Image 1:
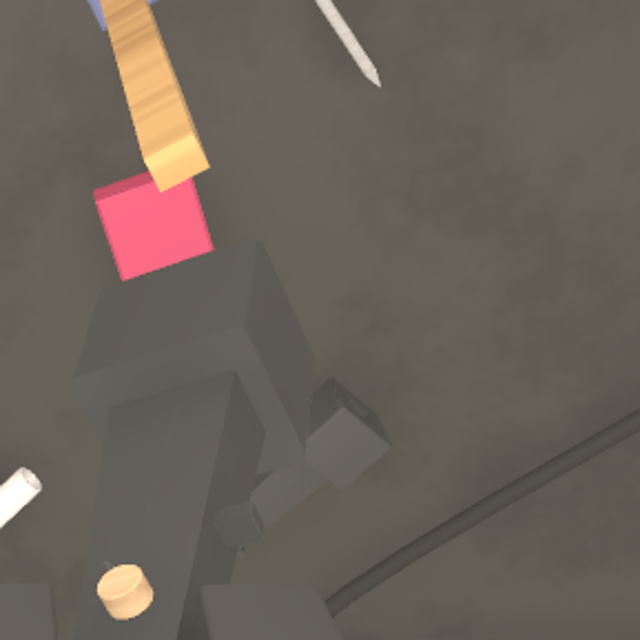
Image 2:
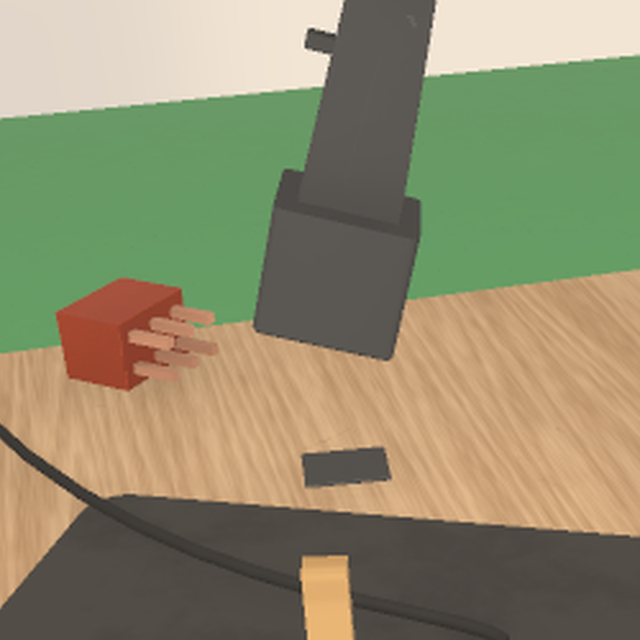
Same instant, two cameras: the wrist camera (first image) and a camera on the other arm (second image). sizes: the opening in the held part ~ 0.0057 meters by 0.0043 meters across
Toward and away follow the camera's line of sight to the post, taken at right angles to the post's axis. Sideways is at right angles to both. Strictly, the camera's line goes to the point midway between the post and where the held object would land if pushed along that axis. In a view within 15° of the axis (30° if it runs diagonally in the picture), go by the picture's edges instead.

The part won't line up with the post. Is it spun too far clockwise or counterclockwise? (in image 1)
It's spun 2° too far clockwise.

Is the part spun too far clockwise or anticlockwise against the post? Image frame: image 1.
clockwise

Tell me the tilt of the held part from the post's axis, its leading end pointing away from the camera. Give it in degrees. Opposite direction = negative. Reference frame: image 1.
-3

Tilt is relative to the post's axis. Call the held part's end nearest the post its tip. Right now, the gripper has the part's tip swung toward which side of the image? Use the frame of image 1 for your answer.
Right

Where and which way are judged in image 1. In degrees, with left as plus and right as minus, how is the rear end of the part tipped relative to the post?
+15°

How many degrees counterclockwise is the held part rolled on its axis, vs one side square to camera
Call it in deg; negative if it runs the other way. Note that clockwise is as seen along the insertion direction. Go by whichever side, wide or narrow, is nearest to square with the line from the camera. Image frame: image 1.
32

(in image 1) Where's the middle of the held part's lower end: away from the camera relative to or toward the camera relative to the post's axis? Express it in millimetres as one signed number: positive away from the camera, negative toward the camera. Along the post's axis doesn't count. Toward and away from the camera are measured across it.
3.4
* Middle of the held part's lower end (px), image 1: (205, 326)
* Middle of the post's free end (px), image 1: (176, 163)
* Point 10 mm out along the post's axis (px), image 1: (189, 201)
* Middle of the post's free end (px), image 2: (324, 565)
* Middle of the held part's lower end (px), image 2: (326, 323)
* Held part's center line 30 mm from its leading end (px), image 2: (384, 32)
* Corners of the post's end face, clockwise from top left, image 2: (302, 557), (347, 555), (347, 573), (300, 575)
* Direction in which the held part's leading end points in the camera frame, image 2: [-0.23, 0.81, 0.54]
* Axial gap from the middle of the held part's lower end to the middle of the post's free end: 28.2 mm
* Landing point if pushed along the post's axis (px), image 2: (345, 550)
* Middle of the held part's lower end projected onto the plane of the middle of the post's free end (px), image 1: (168, 200)

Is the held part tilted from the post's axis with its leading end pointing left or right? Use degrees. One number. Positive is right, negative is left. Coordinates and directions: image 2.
-15
